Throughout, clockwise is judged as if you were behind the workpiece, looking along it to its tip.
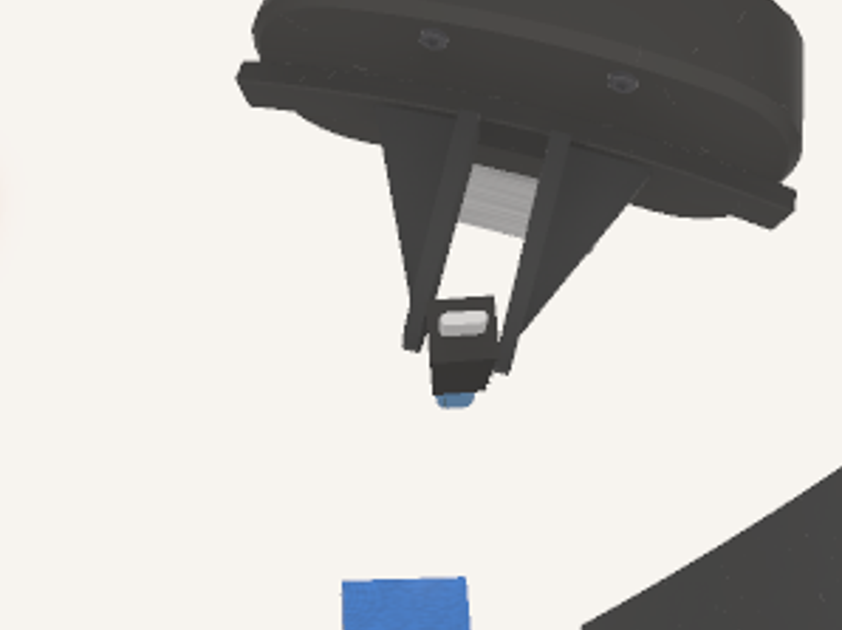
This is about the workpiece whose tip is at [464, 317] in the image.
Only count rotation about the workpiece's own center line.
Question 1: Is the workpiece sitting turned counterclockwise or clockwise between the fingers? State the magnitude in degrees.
19° clockwise
